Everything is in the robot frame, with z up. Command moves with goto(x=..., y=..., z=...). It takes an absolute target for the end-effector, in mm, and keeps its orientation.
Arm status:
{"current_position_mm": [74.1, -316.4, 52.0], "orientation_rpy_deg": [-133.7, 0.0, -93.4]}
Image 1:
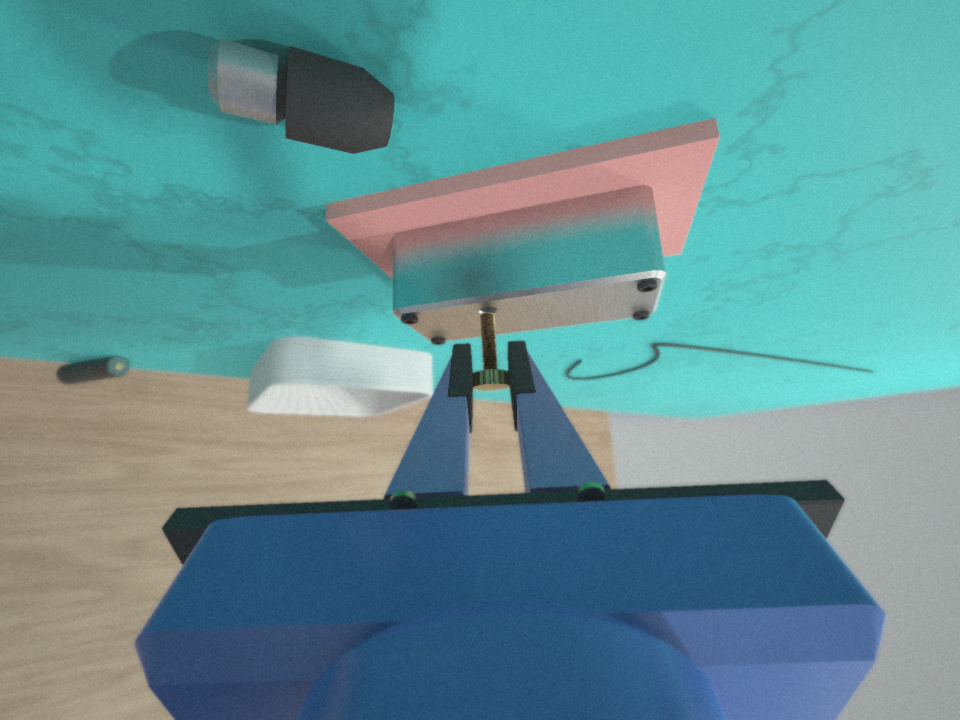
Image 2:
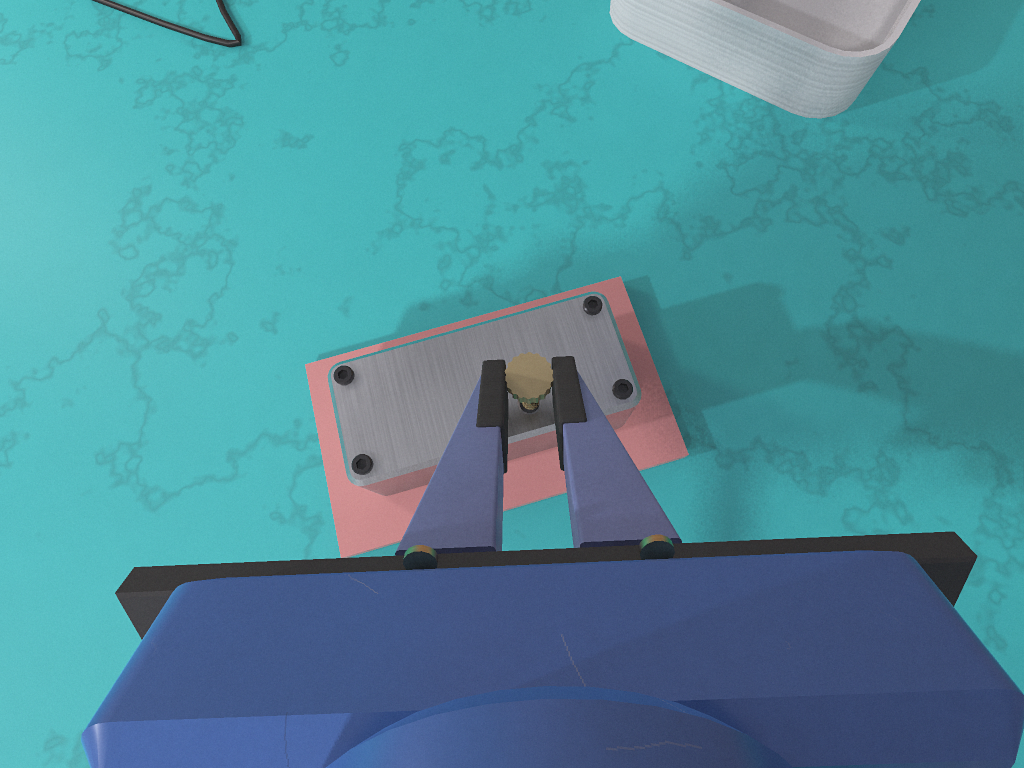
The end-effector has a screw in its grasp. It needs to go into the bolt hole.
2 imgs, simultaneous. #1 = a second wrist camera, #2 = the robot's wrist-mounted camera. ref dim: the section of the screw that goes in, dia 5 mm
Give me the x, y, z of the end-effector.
[74.1, -316.4, 52.0]
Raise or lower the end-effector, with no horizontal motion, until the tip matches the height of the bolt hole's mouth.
goto(x=74.1, y=-316.4, z=50.6)
